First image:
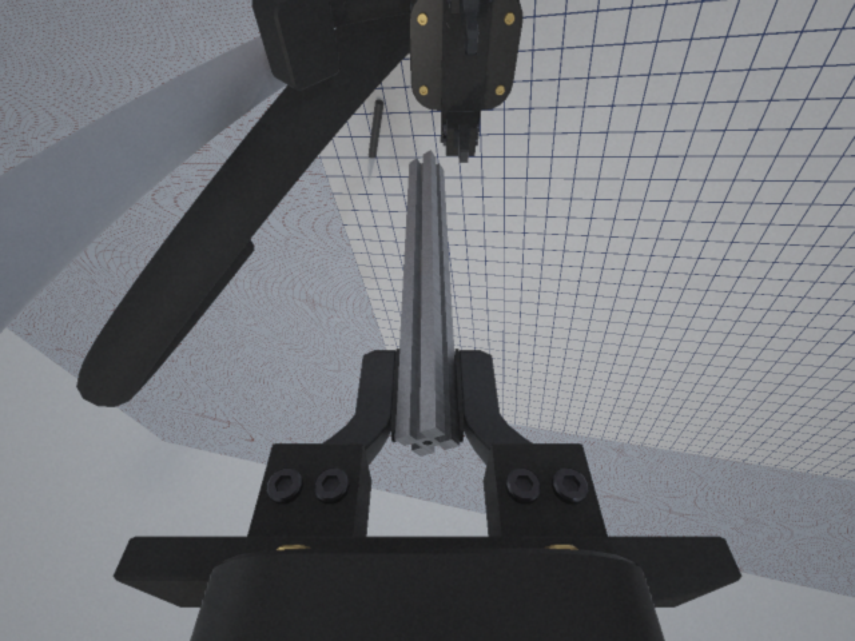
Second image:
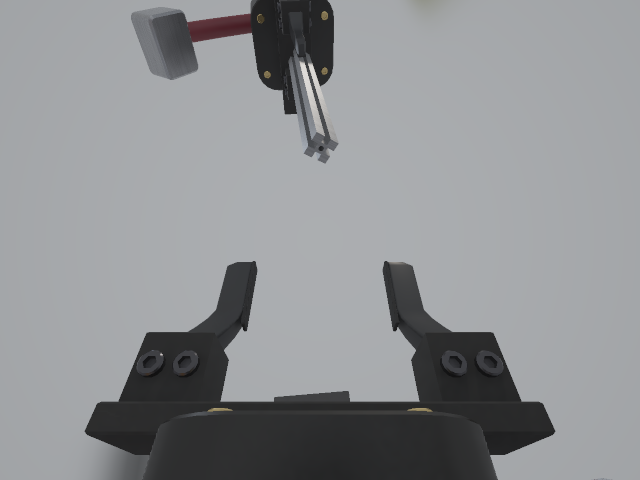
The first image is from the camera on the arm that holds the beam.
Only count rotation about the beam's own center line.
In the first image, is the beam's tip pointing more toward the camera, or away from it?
Away
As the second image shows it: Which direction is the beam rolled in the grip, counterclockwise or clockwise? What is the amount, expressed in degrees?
Clockwise, 31.9°
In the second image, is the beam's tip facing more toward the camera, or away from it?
Toward
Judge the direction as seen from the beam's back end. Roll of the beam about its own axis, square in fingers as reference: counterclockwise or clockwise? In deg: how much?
Counterclockwise, 31.9°
